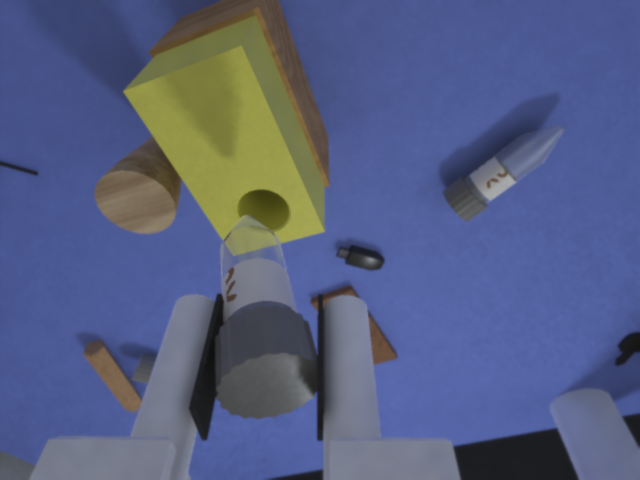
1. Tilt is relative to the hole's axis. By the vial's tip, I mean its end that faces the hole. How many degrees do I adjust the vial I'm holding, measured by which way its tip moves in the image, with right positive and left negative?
11°
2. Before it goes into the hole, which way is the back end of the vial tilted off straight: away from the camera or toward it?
The back end is tilted 7° toward the camera.
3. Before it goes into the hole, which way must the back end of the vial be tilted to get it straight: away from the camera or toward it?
The back end must be tilted 7° away from the camera.
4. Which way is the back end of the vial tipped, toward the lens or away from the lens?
Toward the lens
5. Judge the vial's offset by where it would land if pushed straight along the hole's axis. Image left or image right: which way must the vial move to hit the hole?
Image right
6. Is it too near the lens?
Yes
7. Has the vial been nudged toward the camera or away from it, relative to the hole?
Toward it
